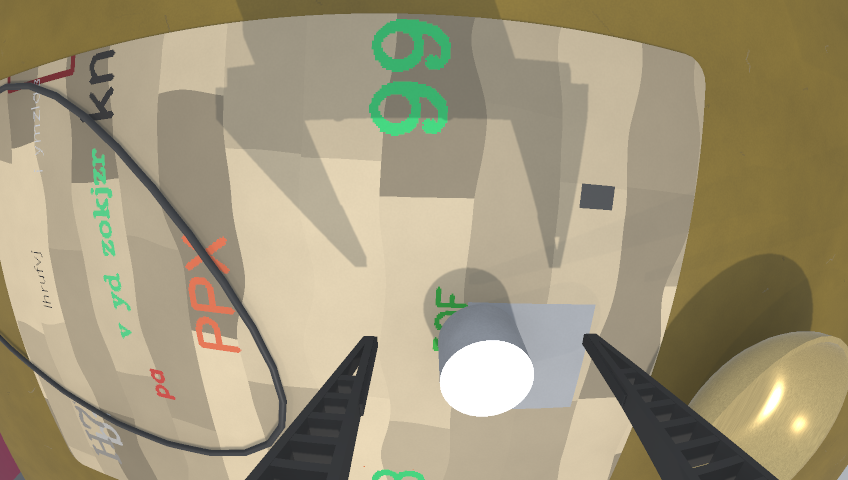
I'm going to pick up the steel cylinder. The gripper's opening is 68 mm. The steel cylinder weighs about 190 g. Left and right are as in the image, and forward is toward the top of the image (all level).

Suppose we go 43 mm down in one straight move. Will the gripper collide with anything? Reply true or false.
true
